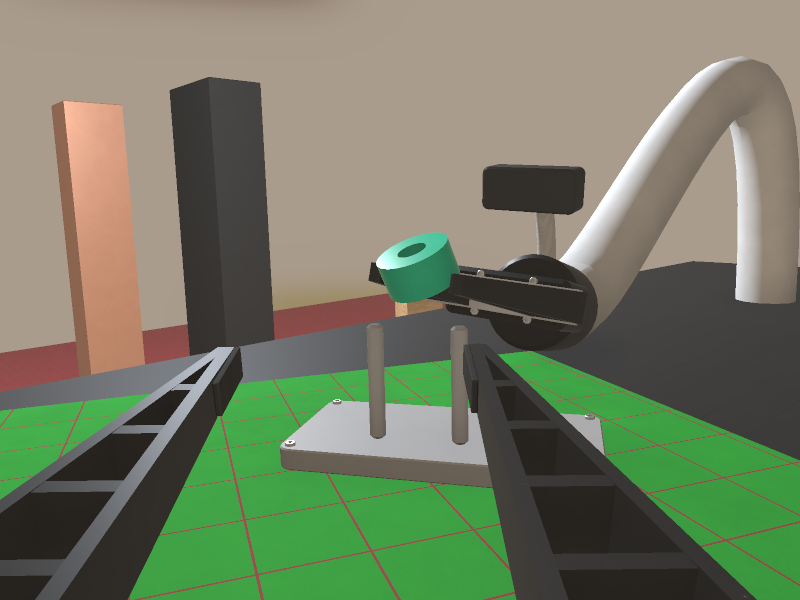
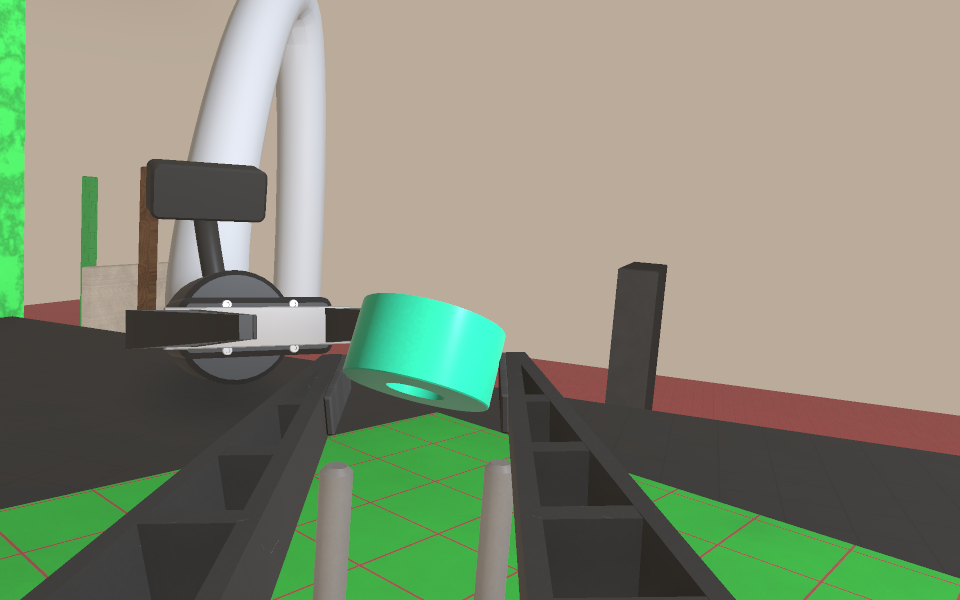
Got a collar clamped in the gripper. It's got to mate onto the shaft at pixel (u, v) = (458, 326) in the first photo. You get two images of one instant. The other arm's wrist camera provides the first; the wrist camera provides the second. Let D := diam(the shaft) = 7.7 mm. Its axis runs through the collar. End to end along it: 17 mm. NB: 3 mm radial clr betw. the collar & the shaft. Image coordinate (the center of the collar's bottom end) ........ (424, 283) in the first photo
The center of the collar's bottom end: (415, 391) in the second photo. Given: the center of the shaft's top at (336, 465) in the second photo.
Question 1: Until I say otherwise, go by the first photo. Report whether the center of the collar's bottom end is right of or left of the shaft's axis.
Left
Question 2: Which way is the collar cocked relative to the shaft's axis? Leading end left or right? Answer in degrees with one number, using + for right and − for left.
19
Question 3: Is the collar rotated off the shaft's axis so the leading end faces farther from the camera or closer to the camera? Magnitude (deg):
17° farther
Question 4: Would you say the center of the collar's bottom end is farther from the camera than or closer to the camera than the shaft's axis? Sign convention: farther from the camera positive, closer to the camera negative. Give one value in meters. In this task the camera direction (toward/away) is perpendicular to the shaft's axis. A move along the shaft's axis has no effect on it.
0.007
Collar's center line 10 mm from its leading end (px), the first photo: (417, 264)
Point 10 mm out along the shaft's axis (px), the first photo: (458, 304)
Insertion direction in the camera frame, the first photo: [0.02, 0.99, 0.15]
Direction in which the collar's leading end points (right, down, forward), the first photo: [0.36, 0.85, 0.39]
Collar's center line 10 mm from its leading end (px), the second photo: (426, 350)
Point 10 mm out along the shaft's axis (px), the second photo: (339, 423)
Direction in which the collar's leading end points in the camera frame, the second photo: [-0.23, 0.93, -0.28]
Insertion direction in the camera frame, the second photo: [-0.08, 0.99, 0.12]
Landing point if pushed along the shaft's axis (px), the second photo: (409, 470)
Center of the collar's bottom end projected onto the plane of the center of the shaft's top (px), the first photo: (425, 323)
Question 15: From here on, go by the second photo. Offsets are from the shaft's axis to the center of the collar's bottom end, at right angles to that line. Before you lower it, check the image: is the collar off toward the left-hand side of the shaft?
No
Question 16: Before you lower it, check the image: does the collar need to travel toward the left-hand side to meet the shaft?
Yes
